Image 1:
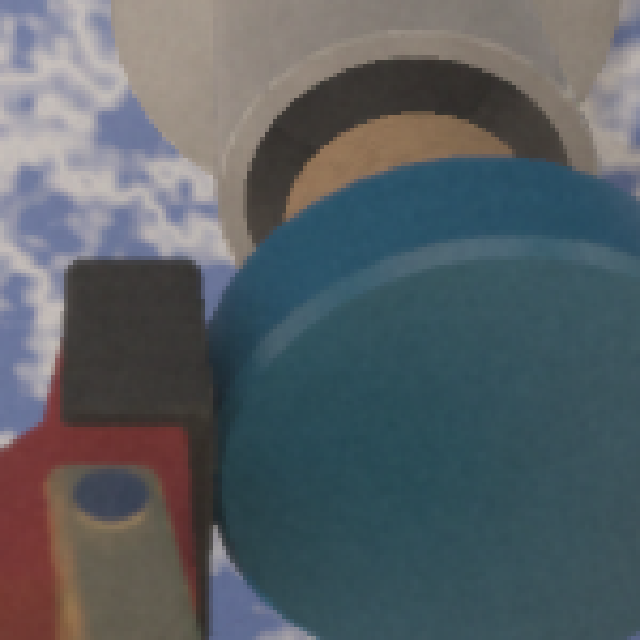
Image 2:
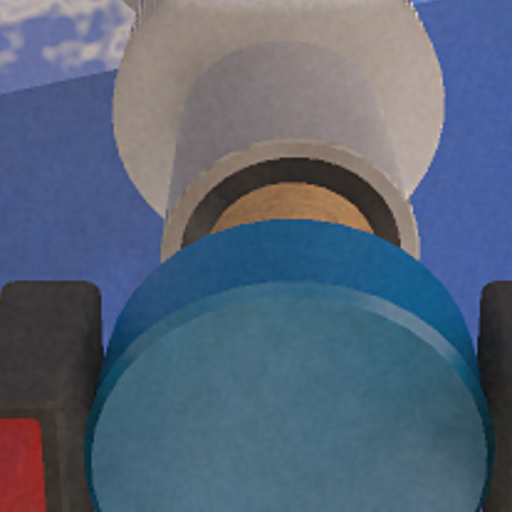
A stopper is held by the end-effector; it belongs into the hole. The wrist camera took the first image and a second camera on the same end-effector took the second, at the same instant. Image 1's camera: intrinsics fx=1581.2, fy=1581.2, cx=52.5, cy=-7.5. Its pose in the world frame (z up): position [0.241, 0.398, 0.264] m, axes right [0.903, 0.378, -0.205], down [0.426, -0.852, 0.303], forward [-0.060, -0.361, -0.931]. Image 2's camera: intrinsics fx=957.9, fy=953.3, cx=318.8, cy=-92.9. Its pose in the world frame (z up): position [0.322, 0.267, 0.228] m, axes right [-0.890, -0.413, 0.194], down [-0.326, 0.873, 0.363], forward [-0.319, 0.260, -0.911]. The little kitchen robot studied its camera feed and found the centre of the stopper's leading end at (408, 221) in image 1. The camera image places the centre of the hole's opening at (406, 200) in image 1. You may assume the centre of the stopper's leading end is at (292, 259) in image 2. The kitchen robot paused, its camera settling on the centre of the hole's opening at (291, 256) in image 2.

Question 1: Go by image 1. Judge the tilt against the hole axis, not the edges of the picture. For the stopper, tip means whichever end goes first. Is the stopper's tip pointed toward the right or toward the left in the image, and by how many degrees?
Toward the left, 3°
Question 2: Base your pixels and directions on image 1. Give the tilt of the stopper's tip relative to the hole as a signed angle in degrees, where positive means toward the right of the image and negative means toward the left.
-3°
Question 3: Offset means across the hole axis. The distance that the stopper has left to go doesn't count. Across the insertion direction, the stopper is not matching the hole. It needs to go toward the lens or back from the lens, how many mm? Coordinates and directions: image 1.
Toward the lens, 0.9 mm.
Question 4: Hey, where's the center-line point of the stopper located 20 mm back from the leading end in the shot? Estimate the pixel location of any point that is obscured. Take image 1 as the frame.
(453, 362)
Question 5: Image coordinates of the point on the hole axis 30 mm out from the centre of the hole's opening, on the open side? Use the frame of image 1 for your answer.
(456, 419)
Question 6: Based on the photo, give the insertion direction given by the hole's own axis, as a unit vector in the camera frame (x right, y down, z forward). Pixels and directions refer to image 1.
[0.08, -0.42, 0.90]
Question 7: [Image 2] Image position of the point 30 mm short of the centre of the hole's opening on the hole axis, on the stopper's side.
(304, 433)
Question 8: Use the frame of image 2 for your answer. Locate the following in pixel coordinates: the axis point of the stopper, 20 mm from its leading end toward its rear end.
(291, 369)
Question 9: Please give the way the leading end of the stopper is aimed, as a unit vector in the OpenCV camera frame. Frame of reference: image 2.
[-0.02, -0.25, 0.97]
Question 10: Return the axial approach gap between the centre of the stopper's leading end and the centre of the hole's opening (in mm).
2.0
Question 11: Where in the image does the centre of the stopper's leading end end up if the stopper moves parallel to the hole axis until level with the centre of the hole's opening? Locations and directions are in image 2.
(291, 250)
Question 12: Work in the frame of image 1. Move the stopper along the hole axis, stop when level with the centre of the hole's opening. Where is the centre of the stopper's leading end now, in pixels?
(405, 209)
